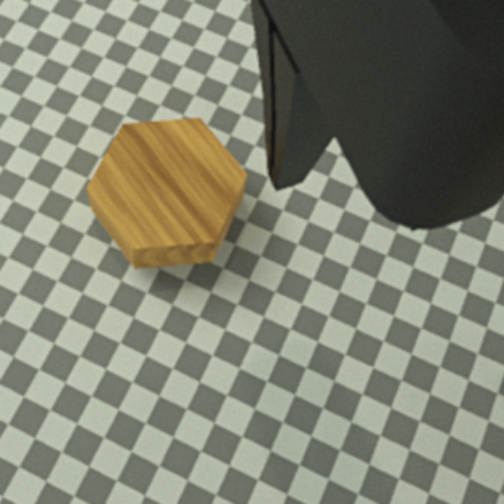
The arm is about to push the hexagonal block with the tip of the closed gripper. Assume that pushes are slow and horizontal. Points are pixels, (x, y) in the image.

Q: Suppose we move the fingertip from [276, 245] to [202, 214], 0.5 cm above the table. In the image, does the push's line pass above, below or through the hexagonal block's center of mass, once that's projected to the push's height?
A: Through it

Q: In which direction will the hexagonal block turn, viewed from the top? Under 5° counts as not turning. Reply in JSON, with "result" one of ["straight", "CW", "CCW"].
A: {"result": "straight"}
